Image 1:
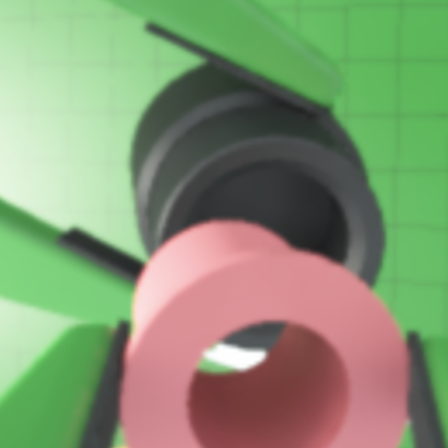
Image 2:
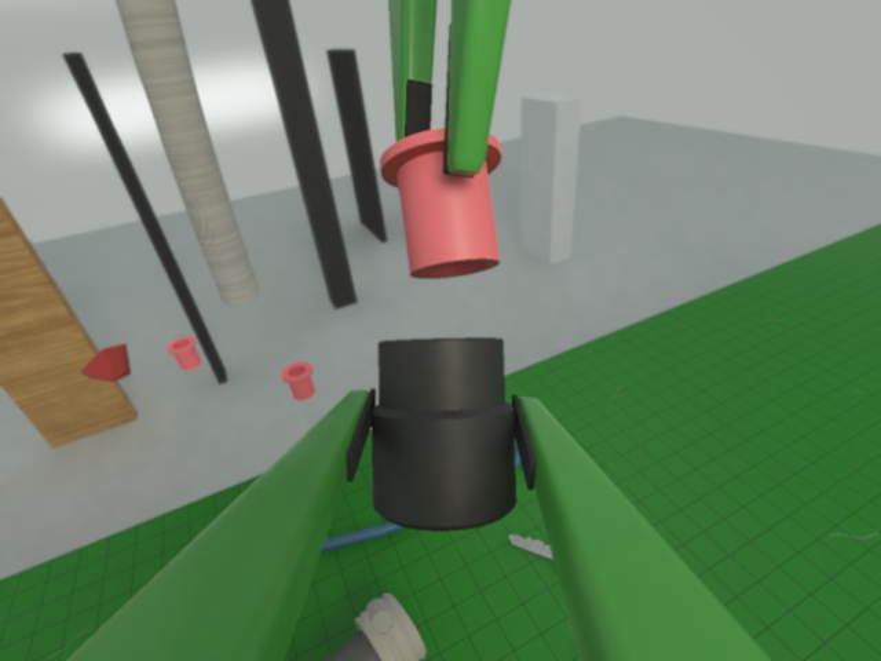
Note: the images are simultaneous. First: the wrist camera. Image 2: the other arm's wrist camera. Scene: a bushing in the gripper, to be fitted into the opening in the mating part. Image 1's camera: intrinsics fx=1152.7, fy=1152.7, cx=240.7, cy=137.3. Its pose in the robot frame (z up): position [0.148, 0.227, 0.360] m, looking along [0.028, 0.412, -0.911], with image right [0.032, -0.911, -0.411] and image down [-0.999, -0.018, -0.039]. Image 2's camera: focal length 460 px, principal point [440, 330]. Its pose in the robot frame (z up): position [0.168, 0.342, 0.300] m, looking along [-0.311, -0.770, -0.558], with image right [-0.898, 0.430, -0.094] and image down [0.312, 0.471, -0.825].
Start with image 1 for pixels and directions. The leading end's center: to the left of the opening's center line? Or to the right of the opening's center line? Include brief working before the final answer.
Leading end at [223, 307], opening at [272, 249]
Gap along the axis ≈ 12.8 mm
Pushed straight in, it lands at [209, 256]
Its miss has a component of 61.6 px to the left
Scale that way ≈ 9.58 px/mm
Offset = 61.6 / 9.58 = 6.4 mm
Answer: left
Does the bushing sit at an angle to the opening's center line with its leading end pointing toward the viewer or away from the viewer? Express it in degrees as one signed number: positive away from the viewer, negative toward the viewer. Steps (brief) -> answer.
If it were straight, the bushing would be seen about 26° from end-on
It's seen about 21° from end-on
Its back end leans 26 - 21 = 5° toward the viewer, so its leading end points away from the viewer
Answer: +5
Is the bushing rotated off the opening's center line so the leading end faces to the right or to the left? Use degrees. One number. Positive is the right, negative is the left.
-4
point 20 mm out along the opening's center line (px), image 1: [308, 334]
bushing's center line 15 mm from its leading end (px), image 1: [254, 368]
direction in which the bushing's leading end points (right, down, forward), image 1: [-0.18, -0.19, 0.97]
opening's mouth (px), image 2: [440, 339]
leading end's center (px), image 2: [454, 269]
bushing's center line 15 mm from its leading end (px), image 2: [444, 190]
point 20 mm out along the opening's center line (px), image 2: [438, 238]
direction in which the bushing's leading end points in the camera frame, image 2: [0.13, 0.99, -0.05]
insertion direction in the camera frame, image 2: [0.02, 1.00, -0.04]
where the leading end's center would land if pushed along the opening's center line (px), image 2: [456, 338]
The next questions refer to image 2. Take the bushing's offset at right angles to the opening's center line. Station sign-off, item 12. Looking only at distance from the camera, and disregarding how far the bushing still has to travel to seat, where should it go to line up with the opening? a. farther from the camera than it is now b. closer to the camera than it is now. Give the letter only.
a
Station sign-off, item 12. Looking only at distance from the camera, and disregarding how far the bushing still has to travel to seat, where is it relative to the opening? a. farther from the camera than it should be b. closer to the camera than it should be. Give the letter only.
b
